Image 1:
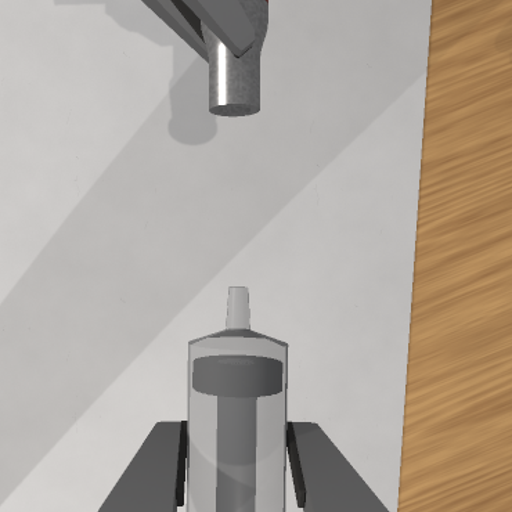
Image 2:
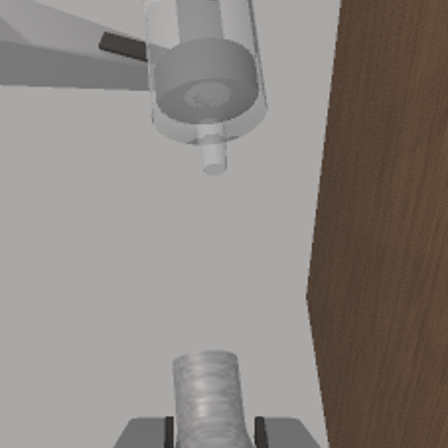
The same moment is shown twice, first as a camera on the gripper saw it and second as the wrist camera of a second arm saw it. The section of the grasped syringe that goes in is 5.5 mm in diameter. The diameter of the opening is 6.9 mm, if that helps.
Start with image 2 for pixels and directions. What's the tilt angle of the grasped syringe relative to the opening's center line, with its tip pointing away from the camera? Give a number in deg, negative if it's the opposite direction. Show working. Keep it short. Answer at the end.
Tip at (215, 169)
30 mm back along its center line: (201, 42)
If it were straight, that would be at (200, 43)
The difference has a component of 1.2 px nearer to the camera
At about 3.2 px/mm, that's 1.2 / 3.2 = 0.4 mm
Its back end leans asin(0.4 / 30) = 1° that way, so its tip points further from the camera
Answer: 1
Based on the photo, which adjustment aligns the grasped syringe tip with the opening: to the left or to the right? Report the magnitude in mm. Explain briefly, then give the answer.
Tip at (215, 169), opening at (204, 361)
Gap along the axis ≈ 37.9 mm
Pushed straight in, it lands at (237, 362)
Its miss has a component of 32.0 px to the right
Scale that way ≈ 5.99 px/mm
Offset = 32.0 / 5.99 = 5.3 mm
Answer: 5.3 mm left
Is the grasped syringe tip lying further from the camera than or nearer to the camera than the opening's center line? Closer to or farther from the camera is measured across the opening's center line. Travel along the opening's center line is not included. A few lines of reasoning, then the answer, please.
Image 2: tip at (215, 169), opening at (204, 361)
Image 1: tip at (238, 287), opening at (234, 110)
Let g be the gap along the axis, d the offset away from image 2's camera, and s the offset to the right in image 2
s ≈ 5.3 mm
In image 2 it looks 35.3 mm out along the axis: 0.95 g - 0.32 d + 0.01 s = 35.3
In image 1 it looks 0.9 mm across the axis (right is positive): 0.98 d - 0.18 s = 0.9
Solving: g = 37.7 mm, d = 1.9 mm
Answer: Further
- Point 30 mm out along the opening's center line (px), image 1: (234, 251)
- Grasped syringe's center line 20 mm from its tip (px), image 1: (237, 375)
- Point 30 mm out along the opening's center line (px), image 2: (189, 204)
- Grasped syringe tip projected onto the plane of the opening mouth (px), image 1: (238, 116)
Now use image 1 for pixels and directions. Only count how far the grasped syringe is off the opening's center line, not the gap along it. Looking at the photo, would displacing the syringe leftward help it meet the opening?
Yes
